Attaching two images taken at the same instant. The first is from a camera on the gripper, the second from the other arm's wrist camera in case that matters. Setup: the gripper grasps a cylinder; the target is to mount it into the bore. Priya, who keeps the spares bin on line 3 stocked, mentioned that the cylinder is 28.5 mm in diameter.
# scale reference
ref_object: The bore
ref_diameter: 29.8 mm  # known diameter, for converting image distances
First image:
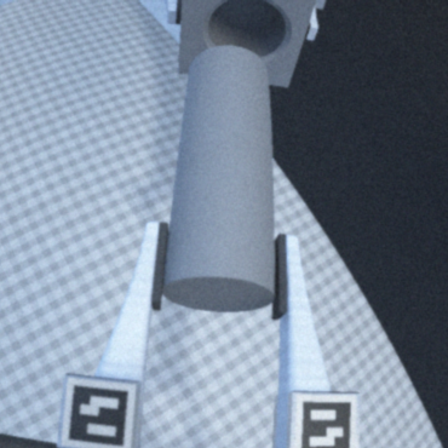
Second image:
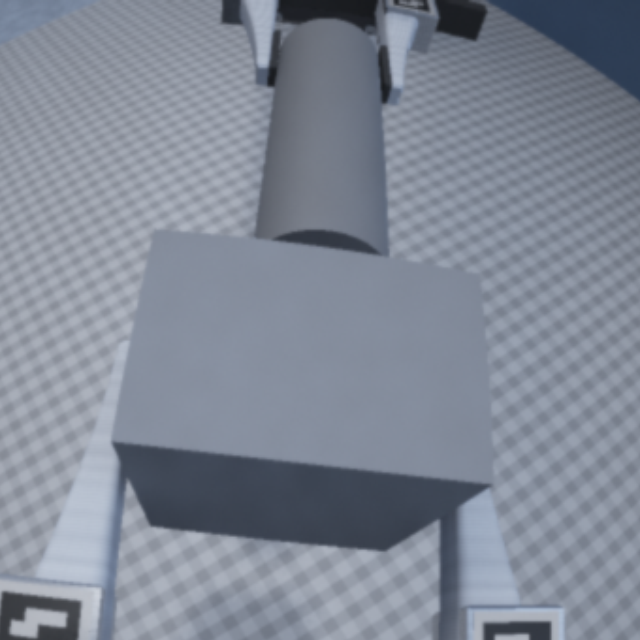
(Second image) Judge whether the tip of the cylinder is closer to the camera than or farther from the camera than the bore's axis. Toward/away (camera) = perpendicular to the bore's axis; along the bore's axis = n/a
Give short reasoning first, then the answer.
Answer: The second image: tip at (319, 276), bore at (289, 332)
The first image: tip at (228, 76), bore at (247, 32)
Let g be the gap along the axis, d the offset away from the second image's camera, and s the offset to the right in the second image
s ≈ 5.1 mm
In the second image it looks 12.1 mm out along the axis: 0.86 g - 0.51 d + 0.01 s = 12.1
In the first image it looks 16.3 mm out along the axis: 0.52 g + 0.81 d - 0.27 s = 16.3
Solving: g = 19.5 mm, d = 9.3 mm
Final answer: Farther
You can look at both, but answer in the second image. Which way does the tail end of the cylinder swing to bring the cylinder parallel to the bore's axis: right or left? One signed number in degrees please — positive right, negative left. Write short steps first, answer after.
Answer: Tip at (319, 276)
50 mm back along its center line: (326, 125)
If it were straight, that would be at (325, 120)
The difference has a component of 1.6 px right
At about 3.99 px/mm, that's 1.6 / 3.99 = 0.4 mm
Its tail end leans asin(0.4 / 50) = 0° that way
Final answer: 0
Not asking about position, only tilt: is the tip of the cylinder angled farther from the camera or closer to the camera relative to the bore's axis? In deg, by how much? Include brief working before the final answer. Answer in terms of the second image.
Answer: Tip at (319, 276)
50 mm back along its center line: (326, 125)
If it were straight, that would be at (325, 120)
The difference has a component of 4.8 px farther from the camera
At about 2.92 px/mm, that's 4.8 / 2.92 = 1.6 mm
Its tail end leans asin(1.6 / 50) = 2° that way, so its tip points closer to the camera
Final answer: Closer, 2 degrees
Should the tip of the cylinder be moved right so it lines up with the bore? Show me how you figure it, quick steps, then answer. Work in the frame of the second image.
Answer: Tip at (319, 276), bore at (289, 332)
Gap along the axis ≈ 19.4 mm
Pushed straight in, it lands at (315, 359)
Its miss has a component of 27.9 px right
Scale that way ≈ 5.5 px/mm
Offset = 27.9 / 5.5 = 5.1 mm
Final answer: No
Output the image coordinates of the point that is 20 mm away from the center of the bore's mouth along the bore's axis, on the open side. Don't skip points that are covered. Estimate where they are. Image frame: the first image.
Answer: (249, 61)
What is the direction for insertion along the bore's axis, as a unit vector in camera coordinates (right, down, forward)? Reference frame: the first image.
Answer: [0.07, -0.94, 0.34]
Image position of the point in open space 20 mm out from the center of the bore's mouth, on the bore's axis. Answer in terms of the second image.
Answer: (295, 244)
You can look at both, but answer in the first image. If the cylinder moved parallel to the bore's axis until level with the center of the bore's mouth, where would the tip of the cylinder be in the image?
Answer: (228, 47)
